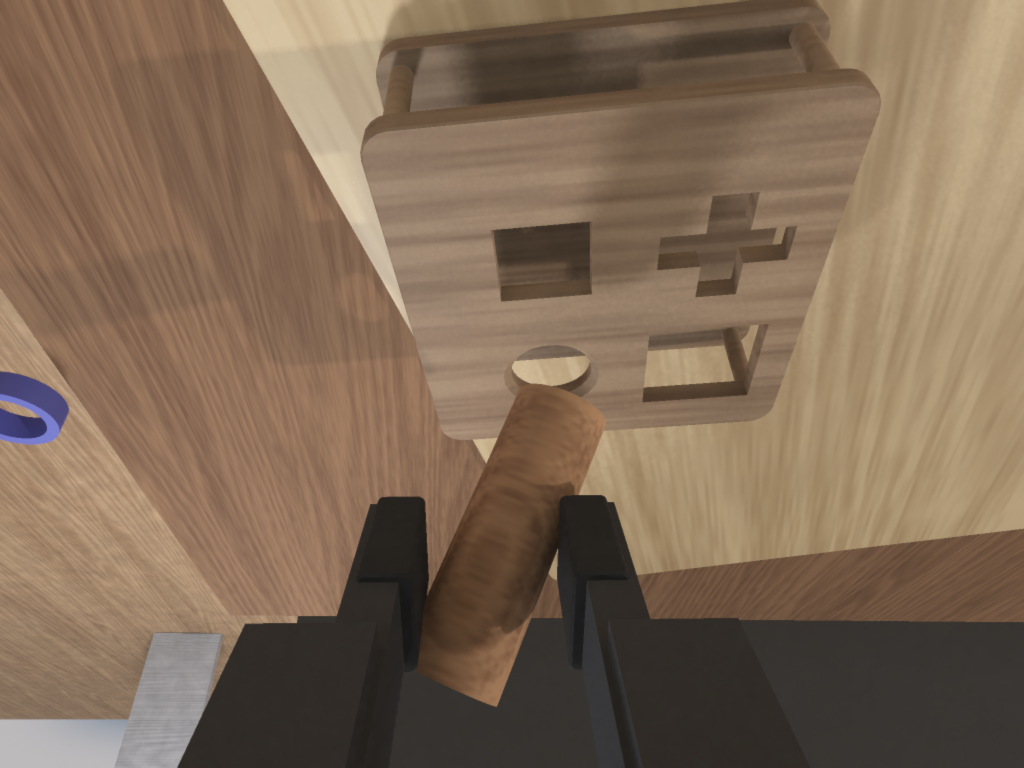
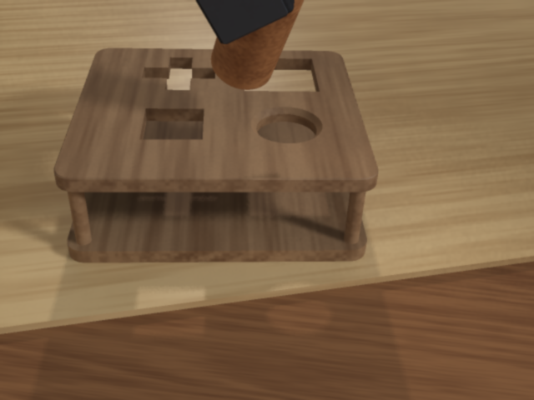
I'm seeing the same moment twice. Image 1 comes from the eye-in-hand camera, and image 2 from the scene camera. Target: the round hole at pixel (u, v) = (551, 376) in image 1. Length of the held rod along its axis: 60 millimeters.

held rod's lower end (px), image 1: (561, 408)
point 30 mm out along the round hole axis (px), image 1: (559, 478)
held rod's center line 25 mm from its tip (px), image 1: (518, 512)
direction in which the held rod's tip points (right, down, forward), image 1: [0.39, -0.85, 0.35]
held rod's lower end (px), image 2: (242, 63)
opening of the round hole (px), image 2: (286, 124)
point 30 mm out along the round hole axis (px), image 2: (291, 41)
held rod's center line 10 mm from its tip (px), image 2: (249, 43)
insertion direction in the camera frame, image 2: [-0.04, 0.80, 0.60]
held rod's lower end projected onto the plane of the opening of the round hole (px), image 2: (241, 121)
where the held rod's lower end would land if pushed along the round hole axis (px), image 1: (555, 335)
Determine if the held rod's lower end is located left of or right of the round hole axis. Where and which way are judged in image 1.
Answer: right
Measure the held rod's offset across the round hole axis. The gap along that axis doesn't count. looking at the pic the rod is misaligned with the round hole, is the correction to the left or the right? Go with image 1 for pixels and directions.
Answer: to the left
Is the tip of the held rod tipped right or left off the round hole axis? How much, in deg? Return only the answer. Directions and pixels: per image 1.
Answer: 25° right
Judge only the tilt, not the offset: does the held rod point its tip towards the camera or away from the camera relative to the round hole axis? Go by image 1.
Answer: towards
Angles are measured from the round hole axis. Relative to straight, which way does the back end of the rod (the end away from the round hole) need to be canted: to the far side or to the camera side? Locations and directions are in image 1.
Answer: Camera side
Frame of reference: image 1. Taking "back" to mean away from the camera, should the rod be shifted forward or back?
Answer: back
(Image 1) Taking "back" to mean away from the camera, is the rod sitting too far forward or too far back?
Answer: too far forward
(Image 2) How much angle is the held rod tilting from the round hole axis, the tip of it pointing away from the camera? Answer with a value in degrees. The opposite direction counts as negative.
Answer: +25
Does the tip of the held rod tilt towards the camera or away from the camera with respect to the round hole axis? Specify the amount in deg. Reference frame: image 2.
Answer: 25° away
